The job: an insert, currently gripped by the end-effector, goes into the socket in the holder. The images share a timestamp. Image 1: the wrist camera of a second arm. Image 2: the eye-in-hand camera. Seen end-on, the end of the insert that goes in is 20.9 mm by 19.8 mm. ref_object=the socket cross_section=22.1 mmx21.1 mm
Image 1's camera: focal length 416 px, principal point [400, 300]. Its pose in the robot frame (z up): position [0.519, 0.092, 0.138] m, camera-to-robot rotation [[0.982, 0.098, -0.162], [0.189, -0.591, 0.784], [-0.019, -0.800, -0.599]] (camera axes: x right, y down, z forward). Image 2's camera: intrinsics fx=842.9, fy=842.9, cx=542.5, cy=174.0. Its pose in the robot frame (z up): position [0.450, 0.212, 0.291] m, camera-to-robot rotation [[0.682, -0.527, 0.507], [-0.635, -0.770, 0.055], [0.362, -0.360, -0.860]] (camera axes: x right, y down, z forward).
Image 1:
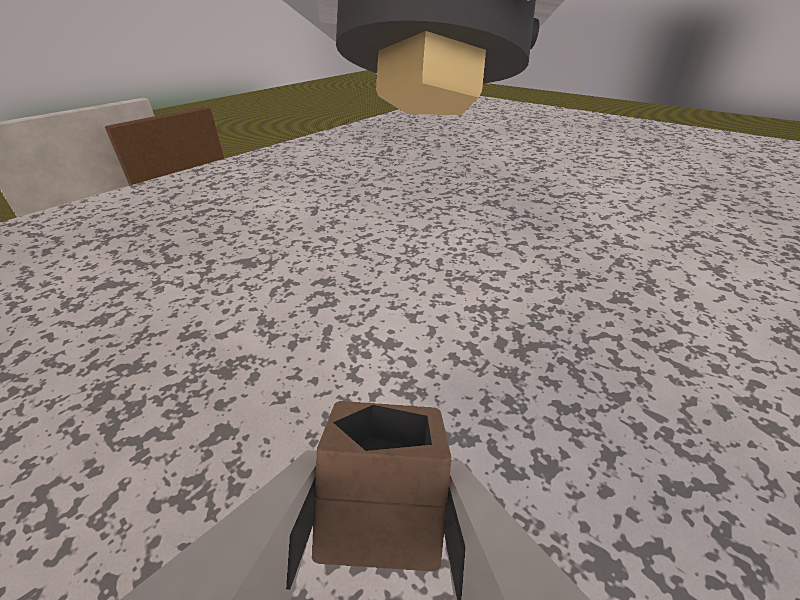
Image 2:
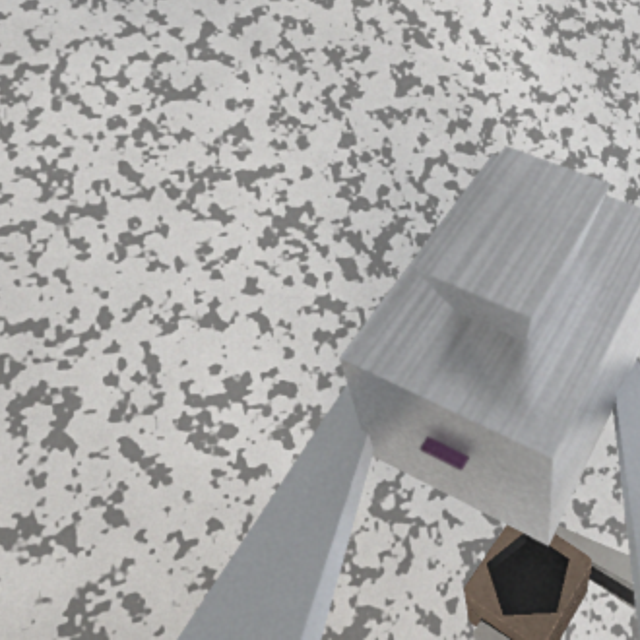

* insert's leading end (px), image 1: [429, 102]
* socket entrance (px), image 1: [386, 426]
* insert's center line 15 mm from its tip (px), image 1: [435, 22]
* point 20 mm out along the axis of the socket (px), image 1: [392, 336]
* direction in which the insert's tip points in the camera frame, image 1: [-0.07, 0.99, 0.15]
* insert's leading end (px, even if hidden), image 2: [520, 434]
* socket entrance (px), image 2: [528, 575]
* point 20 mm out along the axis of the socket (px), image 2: [528, 547]
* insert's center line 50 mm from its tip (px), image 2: [518, 294]
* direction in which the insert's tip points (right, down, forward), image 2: [-0.01, 0.69, 0.73]
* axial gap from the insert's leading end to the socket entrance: 68 mm
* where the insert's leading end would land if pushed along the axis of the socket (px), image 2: [522, 552]
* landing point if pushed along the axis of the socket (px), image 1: [404, 418]
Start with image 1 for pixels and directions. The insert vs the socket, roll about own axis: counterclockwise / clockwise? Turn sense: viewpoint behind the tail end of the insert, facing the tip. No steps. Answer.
counterclockwise
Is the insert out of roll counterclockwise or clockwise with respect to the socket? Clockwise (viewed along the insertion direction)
counterclockwise
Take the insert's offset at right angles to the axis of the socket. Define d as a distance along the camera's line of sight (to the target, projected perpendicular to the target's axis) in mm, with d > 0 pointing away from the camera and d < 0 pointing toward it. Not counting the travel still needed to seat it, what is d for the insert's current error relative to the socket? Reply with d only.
5
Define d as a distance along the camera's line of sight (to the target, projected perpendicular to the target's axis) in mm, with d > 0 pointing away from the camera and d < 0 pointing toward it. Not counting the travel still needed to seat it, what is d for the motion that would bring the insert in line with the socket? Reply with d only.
-5
